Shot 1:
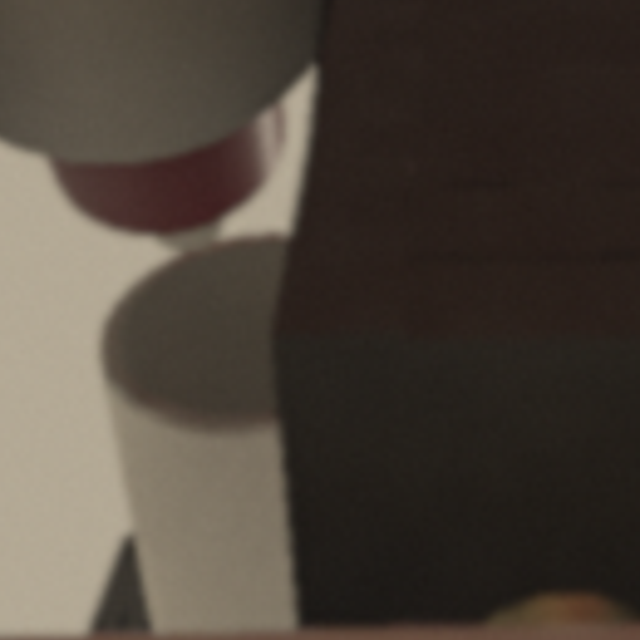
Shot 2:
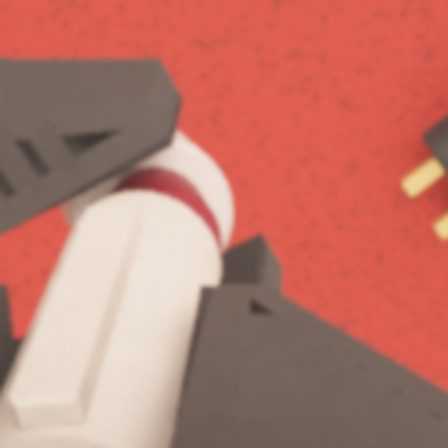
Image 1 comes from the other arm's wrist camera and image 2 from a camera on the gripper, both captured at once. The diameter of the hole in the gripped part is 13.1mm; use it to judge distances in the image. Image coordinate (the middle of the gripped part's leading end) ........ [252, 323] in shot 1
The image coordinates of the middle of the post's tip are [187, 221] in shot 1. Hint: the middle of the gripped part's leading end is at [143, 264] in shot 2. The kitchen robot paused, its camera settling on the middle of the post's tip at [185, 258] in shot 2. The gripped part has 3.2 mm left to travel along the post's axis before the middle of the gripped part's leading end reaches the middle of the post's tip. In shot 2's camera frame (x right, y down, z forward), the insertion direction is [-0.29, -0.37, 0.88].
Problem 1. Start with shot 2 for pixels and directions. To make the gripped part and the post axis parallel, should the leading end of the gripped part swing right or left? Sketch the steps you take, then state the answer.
Leading end at [143, 264]
30 mm back along its center line: [98, 422]
If it were straight, that would be at [210, 370]
The difference has a component of 111.7 px left
At about 12.8 px/mm, that's 111.7 / 12.8 = 8.7 mm
Its back end leans asin(8.7 / 30) = 17° that way, so its leading end points right
So: Left
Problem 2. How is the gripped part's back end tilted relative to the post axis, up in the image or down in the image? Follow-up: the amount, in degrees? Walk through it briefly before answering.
Leading end at [143, 264]
30 mm back along its center line: [98, 422]
If it were straight, that would be at [210, 370]
The difference has a component of 47.1 px down in the image
At about 11.97 px/mm, that's 47.1 / 11.97 = 3.9 mm
Its back end leans asin(3.9 / 30) = 7° that way, so its leading end points up in the image
So: 7° down
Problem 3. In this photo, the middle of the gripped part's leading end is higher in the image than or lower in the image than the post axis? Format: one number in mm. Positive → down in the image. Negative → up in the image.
-0.7
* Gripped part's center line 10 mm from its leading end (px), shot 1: [275, 473]
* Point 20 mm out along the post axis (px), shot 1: [236, 421]
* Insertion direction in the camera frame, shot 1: [-0.03, -0.64, -0.77]
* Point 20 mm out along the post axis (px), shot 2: [232, 319]
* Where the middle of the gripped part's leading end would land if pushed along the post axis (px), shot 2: [137, 255]
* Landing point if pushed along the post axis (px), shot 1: [245, 287]
